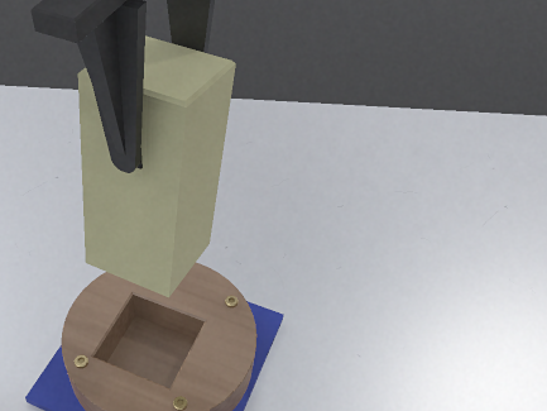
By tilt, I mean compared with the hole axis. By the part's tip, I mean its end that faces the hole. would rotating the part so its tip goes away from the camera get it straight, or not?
yes
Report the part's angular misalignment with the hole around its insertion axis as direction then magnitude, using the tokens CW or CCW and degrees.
CW 2
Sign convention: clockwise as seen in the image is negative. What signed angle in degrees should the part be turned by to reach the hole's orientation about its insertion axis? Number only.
2
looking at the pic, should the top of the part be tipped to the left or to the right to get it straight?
left
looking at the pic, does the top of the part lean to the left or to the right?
right
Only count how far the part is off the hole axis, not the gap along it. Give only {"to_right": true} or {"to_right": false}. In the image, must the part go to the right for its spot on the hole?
{"to_right": false}
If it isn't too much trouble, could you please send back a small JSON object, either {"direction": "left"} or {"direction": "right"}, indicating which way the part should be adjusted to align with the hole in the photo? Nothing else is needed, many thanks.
{"direction": "left"}
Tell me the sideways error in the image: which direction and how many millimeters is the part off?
Right, 3 mm
